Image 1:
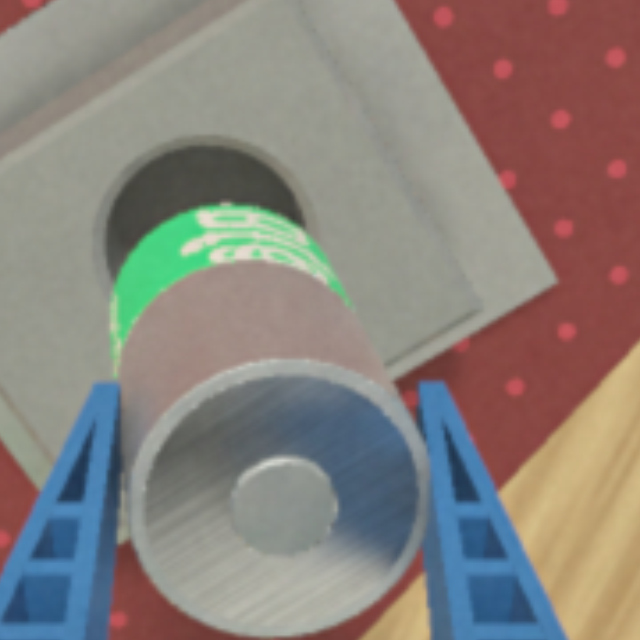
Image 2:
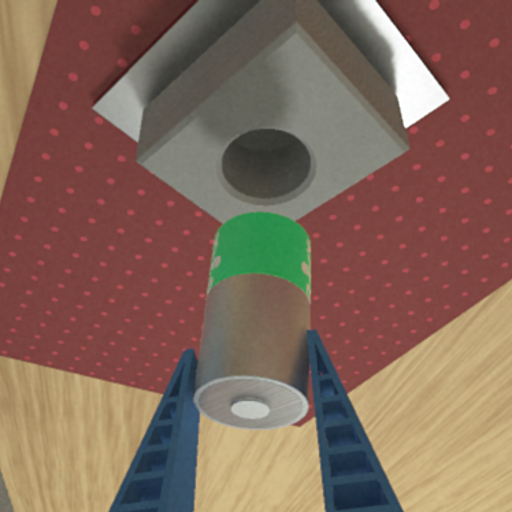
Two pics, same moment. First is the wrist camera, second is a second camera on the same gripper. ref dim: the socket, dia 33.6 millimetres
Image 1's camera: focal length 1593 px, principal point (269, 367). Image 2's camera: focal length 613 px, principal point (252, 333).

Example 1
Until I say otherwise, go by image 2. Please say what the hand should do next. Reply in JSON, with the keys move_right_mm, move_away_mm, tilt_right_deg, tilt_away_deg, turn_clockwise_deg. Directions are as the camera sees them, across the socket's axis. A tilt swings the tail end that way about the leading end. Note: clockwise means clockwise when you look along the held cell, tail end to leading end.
{"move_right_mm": 2.0, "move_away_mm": -0.6, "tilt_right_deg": 4, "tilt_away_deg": 1, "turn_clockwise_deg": 0}
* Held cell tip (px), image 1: (226, 316)
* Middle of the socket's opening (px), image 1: (206, 248)
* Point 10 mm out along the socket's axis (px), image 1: (207, 265)
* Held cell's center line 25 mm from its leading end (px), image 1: (245, 381)
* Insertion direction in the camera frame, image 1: [-0.06, -0.34, 0.94]
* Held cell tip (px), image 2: (262, 246)
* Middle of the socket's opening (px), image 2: (266, 169)
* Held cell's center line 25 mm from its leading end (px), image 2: (258, 304)
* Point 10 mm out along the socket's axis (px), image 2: (266, 188)
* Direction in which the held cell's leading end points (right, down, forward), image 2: [0.06, -0.83, 0.56]
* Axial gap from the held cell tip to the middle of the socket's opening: 3.74 cm
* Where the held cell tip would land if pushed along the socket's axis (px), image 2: (260, 170)
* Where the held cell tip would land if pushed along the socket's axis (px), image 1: (219, 246)
